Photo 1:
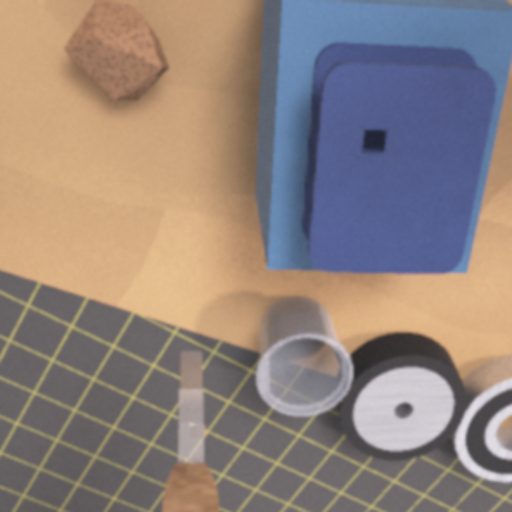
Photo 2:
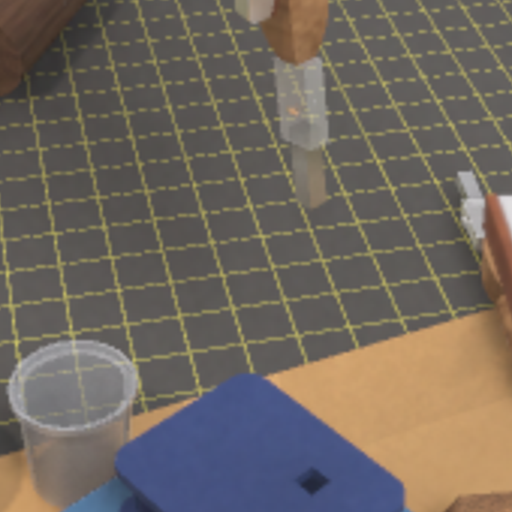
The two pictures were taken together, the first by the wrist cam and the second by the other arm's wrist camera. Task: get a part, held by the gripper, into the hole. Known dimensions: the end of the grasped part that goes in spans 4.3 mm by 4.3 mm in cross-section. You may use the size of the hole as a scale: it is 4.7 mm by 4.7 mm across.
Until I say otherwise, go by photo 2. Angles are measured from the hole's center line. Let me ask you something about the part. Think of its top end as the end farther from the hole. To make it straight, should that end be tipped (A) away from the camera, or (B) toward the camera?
B
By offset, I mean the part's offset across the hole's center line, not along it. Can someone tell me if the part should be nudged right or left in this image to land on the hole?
It should be nudged right.
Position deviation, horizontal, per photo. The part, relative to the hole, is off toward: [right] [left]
Left
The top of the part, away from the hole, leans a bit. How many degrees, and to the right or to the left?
6° to the left
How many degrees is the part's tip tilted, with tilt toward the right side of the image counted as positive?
6°
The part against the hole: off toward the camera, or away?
away
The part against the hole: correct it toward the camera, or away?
toward the camera
